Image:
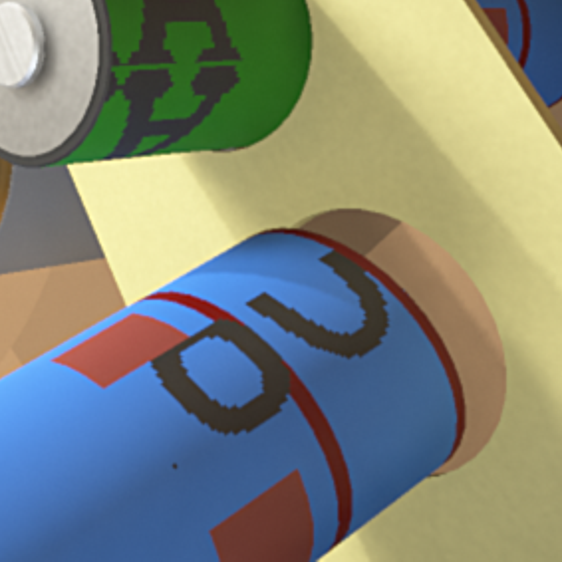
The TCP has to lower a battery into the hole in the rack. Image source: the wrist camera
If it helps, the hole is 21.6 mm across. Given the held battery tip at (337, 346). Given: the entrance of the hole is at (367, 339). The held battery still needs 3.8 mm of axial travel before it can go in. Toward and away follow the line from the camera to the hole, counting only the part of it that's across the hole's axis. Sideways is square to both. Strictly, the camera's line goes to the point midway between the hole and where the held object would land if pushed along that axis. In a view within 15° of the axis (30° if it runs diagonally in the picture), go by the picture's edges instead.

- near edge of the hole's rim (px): (490, 310)
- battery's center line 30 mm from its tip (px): (54, 533)
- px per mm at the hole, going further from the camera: 10.6
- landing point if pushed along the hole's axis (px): (366, 339)
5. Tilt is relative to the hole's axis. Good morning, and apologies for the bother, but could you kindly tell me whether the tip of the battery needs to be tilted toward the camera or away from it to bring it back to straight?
Away
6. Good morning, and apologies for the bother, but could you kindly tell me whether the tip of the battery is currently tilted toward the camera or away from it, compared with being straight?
Toward
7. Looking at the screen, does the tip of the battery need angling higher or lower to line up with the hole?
Lower
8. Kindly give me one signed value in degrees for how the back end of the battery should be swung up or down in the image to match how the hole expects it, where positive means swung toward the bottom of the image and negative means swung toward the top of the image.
-15°
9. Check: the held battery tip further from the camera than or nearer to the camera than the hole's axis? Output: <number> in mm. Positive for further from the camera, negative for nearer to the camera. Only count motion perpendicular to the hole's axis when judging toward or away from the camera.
0.1
